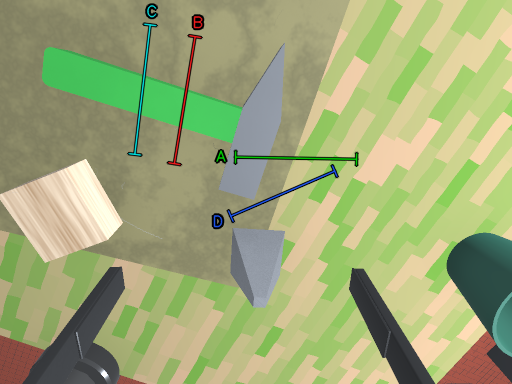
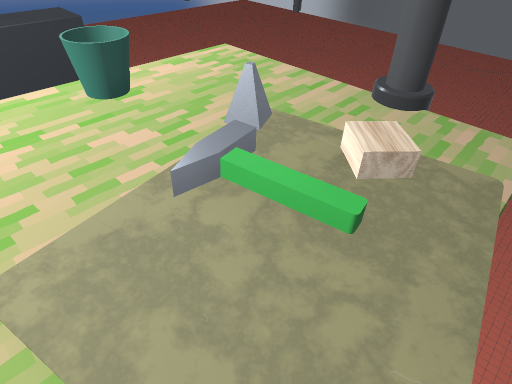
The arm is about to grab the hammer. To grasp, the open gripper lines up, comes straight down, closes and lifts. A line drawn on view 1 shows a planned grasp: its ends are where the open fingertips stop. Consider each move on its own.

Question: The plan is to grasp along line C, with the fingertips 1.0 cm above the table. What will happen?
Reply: It swings in the fingers, since they grip too far from its center of mass.

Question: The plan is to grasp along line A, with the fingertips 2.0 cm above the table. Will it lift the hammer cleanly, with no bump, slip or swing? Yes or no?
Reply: No
